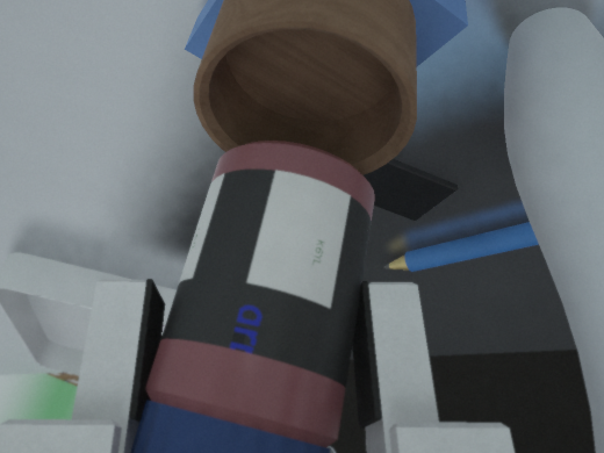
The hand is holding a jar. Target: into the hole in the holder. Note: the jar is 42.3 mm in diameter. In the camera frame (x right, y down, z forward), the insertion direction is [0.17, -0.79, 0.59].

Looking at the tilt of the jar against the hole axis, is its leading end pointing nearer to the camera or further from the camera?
Nearer
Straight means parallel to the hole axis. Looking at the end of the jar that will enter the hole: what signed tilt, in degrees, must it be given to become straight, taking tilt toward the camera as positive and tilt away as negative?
-9.9°
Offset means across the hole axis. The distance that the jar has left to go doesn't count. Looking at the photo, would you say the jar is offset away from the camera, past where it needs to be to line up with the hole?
Yes
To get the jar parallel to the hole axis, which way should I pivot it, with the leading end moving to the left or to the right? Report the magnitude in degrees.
Left, 3.4°
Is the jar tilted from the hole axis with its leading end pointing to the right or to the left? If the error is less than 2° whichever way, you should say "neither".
Right
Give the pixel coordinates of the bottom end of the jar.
[295, 180]
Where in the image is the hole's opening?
[301, 115]
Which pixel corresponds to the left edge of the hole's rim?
[206, 100]
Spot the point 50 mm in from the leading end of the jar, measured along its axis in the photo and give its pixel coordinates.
[249, 375]
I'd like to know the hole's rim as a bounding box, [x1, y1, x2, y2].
[207, 35, 401, 174]
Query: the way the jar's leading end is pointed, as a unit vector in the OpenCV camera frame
[0.23, -0.87, 0.44]
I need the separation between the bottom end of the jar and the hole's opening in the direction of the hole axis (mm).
8.0 mm
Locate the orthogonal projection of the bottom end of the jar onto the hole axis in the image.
[297, 139]
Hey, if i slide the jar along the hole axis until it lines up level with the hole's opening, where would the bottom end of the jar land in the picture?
[299, 157]
